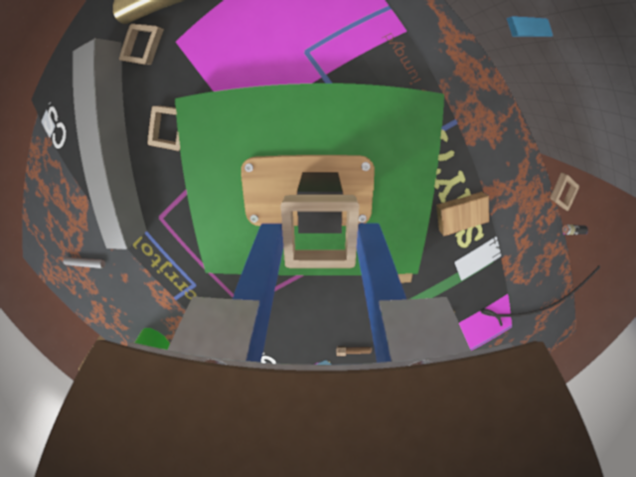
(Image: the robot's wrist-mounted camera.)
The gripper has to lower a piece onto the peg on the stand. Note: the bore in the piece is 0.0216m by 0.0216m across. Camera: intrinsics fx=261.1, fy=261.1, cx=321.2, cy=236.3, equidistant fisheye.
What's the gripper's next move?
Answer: It's lined up and straight, so slide it straight on.

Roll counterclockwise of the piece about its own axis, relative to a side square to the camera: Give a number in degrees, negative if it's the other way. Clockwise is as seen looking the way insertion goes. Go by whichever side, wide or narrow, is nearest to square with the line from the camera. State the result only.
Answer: 1
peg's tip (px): x=319, y=213
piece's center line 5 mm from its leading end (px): x=320, y=233
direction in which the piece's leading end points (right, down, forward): [0.00, -0.47, 0.88]
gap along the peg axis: 14.8 mm
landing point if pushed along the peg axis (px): x=320, y=213
